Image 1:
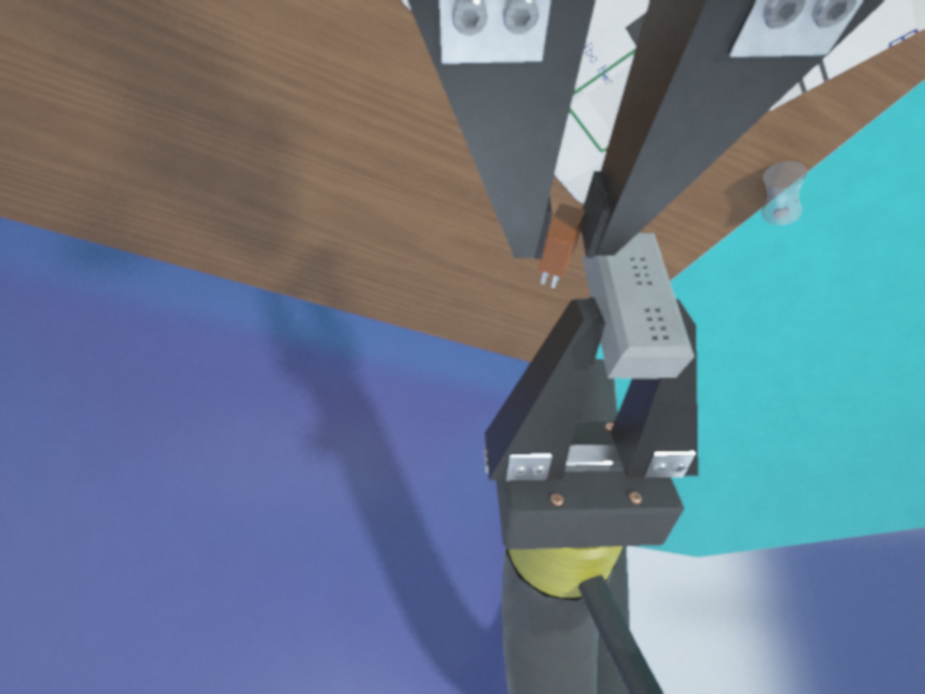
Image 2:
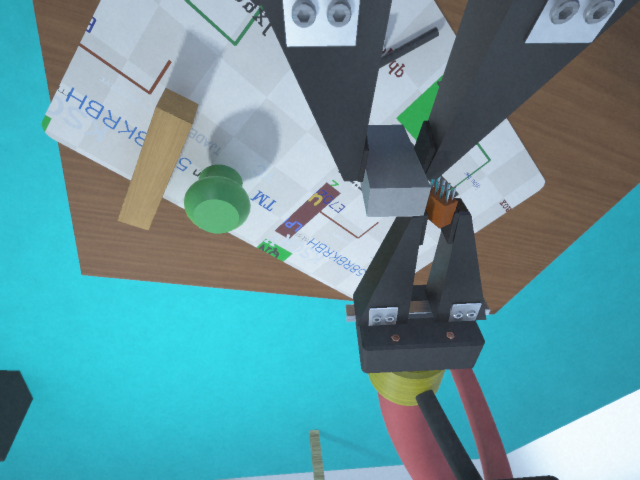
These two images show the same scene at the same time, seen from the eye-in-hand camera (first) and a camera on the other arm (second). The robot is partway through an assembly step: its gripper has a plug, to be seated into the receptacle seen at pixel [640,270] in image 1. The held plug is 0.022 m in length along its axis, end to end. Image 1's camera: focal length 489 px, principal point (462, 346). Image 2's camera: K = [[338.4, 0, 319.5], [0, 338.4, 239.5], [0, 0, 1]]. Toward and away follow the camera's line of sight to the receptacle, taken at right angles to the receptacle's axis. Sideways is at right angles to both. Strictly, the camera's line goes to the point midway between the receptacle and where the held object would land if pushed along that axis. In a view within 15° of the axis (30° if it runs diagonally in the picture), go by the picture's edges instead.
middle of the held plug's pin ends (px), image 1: (553, 273)
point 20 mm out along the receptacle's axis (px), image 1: (664, 226)
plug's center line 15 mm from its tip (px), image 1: (561, 240)
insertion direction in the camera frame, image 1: [-0.04, 0.52, 0.85]
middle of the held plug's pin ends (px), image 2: (443, 182)
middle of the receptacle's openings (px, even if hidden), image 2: (379, 175)
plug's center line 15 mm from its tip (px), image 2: (437, 207)
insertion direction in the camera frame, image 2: [-0.01, -0.71, -0.70]
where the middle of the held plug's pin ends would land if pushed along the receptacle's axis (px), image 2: (445, 178)
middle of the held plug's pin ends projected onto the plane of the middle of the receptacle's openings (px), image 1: (552, 278)
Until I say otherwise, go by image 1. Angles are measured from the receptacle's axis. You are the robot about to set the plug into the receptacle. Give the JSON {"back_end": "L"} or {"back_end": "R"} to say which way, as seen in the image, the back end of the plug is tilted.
{"back_end": "L"}
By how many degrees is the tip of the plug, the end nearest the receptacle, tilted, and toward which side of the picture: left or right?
2.6° to the right
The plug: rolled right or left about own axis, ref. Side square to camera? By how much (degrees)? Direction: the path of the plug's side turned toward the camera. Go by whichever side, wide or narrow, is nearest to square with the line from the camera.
left, 9.1°
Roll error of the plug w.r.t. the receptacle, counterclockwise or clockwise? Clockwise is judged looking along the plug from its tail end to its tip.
clockwise
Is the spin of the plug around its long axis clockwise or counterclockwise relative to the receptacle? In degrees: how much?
clockwise, 26.4°
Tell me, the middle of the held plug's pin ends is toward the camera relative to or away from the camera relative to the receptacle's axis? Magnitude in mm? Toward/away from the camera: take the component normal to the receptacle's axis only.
toward, 16.9 mm
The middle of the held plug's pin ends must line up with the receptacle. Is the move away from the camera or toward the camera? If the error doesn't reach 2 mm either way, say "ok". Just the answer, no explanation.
away
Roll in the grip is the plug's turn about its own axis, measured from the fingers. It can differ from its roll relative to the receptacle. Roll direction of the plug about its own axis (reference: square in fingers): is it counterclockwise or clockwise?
clockwise
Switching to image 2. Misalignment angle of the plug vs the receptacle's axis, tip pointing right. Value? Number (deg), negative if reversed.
-2.1
